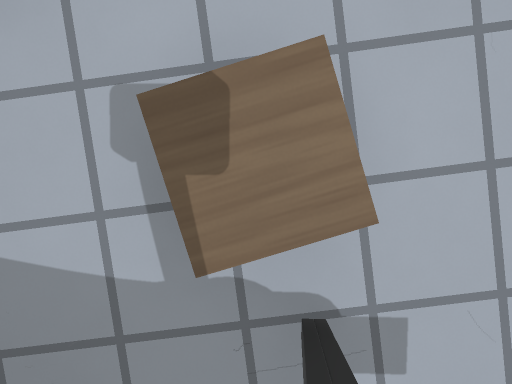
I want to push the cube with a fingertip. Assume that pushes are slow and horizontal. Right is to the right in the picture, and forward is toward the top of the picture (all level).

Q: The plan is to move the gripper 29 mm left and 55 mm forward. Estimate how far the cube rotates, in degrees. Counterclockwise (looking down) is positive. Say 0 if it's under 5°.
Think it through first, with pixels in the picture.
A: The push goes from (313, 326) to (236, 178).
In the picture, it goes mostly up.
The center of mass is at (259, 159).
The push's line passes left of the center of mass.
Pushing up, left of the center of mass, turns it clockwise.
Answer: -25

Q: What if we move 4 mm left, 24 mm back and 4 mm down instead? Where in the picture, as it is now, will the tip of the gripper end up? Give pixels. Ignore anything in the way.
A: (302, 382)

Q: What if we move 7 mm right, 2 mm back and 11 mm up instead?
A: (337, 343)
